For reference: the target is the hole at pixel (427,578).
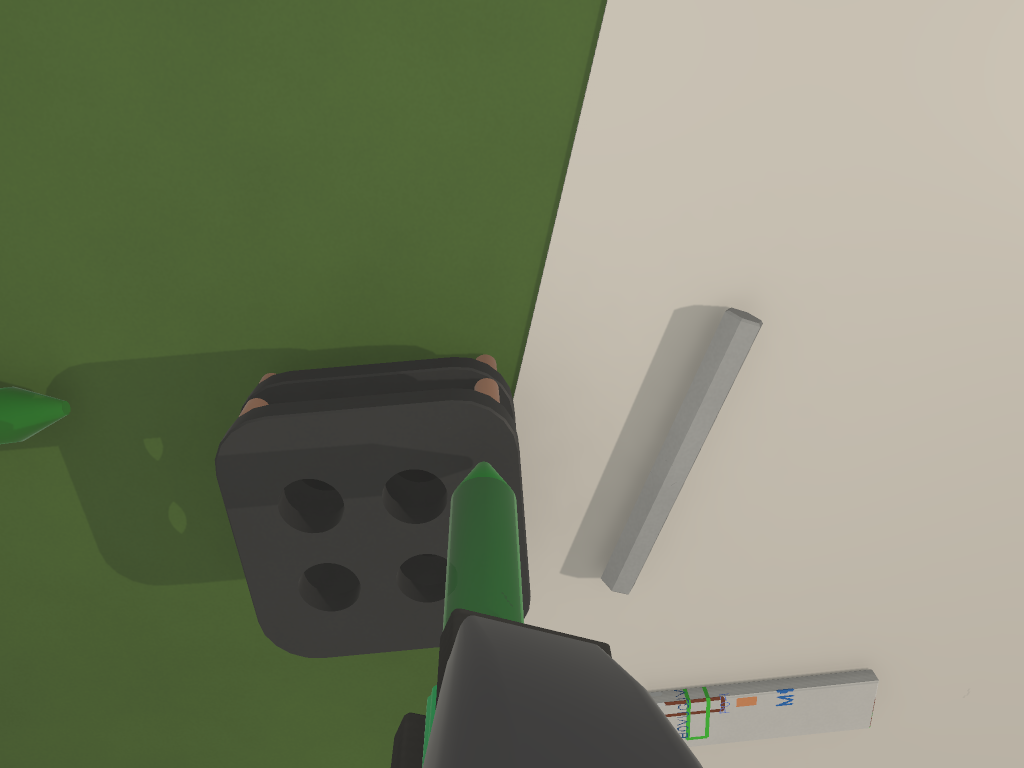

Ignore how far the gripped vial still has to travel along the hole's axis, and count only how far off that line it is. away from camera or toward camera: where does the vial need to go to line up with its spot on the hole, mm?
away from camera, 28 mm
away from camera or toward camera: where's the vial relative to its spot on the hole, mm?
toward camera, 28 mm
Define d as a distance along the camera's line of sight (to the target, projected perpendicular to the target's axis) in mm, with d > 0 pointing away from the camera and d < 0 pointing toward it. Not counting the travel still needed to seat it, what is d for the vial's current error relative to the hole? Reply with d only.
-28
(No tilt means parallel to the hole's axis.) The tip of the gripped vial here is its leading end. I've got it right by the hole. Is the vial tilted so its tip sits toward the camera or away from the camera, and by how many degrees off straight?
Tip toward the camera, 5°
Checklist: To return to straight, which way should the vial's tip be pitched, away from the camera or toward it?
The tip should be pitched 5° away from the camera.
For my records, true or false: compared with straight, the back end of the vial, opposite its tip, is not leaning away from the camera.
False
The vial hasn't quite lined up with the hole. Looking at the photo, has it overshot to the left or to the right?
It has overshot to the right.
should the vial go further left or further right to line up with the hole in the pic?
further left
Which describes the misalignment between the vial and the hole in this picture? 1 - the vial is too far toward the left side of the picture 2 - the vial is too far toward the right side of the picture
2
